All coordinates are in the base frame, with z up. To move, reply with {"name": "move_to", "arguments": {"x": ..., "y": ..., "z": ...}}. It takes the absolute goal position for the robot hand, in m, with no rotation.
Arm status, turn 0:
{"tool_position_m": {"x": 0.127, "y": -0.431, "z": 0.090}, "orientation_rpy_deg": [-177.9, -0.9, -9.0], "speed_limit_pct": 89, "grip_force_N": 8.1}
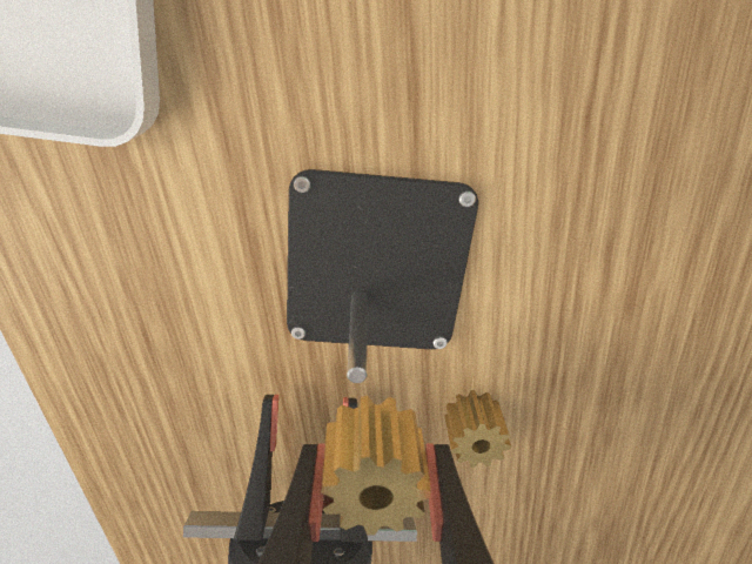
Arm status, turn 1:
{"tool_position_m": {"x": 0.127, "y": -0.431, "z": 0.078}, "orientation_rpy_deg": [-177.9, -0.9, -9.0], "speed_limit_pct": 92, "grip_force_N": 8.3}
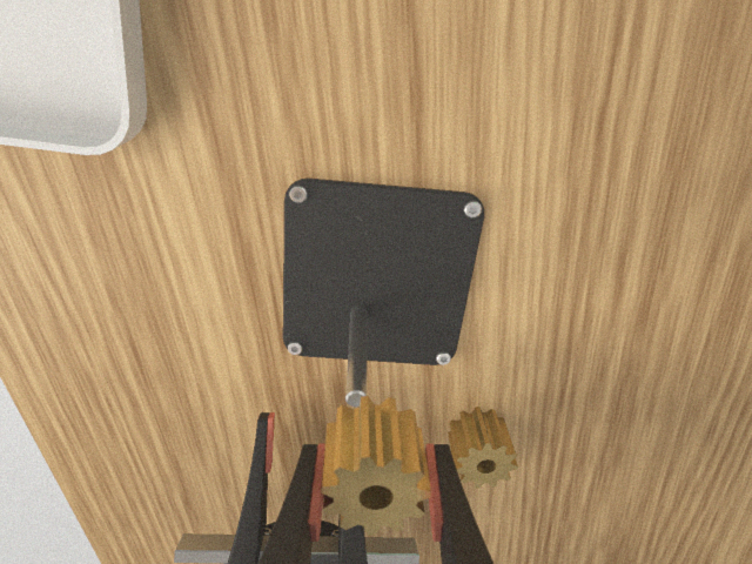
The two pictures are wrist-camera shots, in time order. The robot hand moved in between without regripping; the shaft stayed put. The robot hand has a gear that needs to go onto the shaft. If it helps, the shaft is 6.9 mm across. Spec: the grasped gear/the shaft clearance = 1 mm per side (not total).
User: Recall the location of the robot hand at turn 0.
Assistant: {"x": 0.127, "y": -0.431, "z": 0.090}
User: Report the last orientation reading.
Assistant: [-177.9, -0.9, -9.0]
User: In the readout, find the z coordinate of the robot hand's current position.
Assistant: 0.078 m
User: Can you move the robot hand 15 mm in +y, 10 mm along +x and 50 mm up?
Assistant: {"name": "move_to", "arguments": {"x": 0.137, "y": -0.416, "z": 0.128}}
